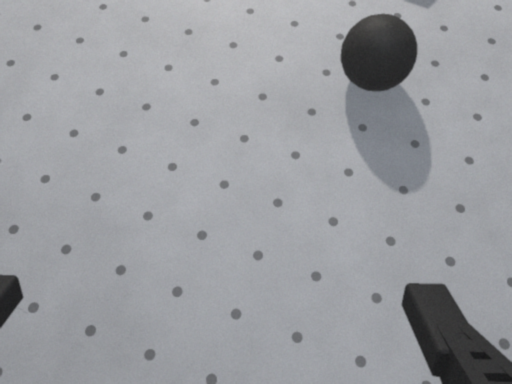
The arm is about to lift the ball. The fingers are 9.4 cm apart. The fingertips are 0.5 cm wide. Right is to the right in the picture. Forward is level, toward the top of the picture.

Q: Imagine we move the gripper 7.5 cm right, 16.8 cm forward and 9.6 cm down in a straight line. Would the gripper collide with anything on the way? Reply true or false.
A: false
